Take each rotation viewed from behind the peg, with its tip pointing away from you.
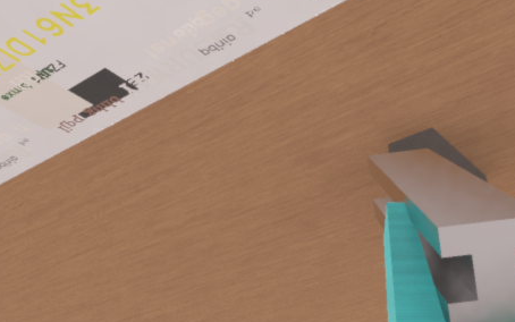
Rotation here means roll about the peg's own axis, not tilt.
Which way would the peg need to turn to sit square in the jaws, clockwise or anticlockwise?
Clockwise

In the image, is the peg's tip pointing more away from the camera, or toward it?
Away

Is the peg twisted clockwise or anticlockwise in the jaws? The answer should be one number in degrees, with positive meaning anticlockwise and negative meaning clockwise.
+6
